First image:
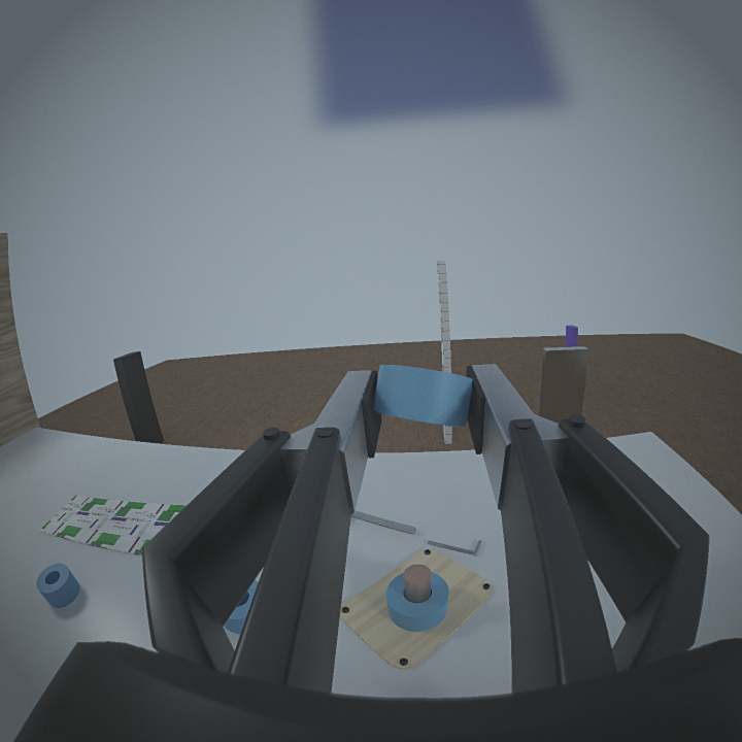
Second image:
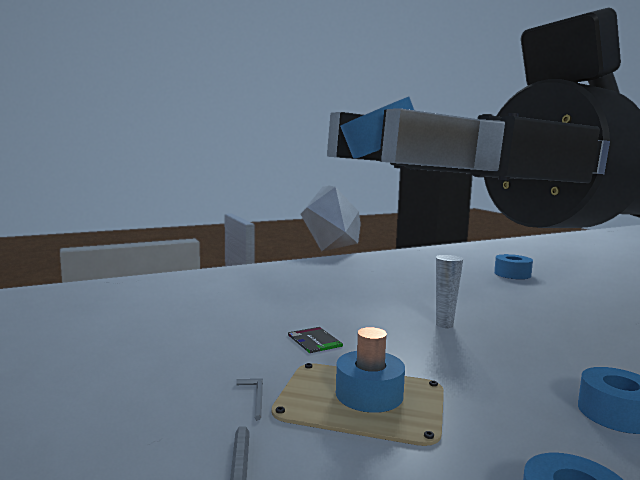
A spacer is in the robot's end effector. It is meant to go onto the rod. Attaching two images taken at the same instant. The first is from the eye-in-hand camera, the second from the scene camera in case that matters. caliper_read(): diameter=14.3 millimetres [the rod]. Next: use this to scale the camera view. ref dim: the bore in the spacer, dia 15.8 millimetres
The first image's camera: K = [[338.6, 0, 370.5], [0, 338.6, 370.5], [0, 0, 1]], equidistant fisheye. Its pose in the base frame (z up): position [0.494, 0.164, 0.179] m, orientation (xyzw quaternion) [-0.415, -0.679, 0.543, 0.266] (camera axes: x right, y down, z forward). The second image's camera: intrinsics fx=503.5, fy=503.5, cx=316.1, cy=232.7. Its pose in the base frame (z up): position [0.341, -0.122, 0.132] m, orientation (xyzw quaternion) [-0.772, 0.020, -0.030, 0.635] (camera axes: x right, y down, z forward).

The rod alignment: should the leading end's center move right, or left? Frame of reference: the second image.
Left
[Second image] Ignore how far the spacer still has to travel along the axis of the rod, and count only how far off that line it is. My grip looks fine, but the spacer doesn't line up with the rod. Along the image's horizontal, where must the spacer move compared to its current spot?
To the left of it.
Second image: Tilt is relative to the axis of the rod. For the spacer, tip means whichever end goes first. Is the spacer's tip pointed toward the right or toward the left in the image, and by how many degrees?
Toward the right, 24°
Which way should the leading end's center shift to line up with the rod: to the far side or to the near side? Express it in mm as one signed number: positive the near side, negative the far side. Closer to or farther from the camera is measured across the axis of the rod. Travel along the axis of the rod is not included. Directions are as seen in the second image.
5.6
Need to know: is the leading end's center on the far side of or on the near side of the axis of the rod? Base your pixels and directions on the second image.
Far side
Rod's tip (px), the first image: [417, 573]
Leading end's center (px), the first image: [419, 418]
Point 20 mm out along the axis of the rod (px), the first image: [416, 548]
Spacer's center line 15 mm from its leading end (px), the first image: [426, 377]
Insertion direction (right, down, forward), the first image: [0.09, 0.96, 0.27]
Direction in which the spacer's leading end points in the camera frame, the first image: [-0.17, 0.98, -0.06]
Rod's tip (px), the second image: [372, 332]
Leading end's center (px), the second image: [387, 144]
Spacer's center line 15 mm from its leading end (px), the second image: [375, 114]
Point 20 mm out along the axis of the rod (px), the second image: [373, 294]
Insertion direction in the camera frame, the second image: [-0.02, 0.98, 0.19]
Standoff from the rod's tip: 92.6 mm
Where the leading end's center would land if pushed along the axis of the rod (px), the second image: [378, 329]
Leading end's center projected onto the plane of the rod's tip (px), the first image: [422, 581]
